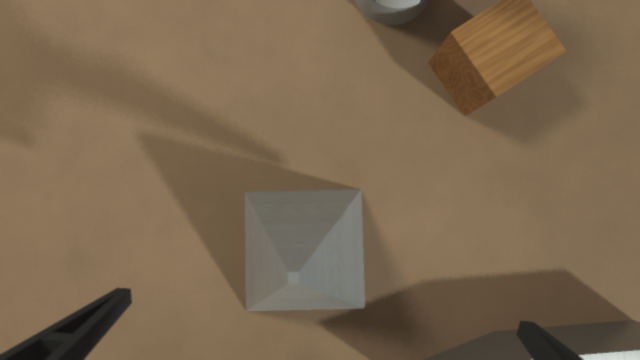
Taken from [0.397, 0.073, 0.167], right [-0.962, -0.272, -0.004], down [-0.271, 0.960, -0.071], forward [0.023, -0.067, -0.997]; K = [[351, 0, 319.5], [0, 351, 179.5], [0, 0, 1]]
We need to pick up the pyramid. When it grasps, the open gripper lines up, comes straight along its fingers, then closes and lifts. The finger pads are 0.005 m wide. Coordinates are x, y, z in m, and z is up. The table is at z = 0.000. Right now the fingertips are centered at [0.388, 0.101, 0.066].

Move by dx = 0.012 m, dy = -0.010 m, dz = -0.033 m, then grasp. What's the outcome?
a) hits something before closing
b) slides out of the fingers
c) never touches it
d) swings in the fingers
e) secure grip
e
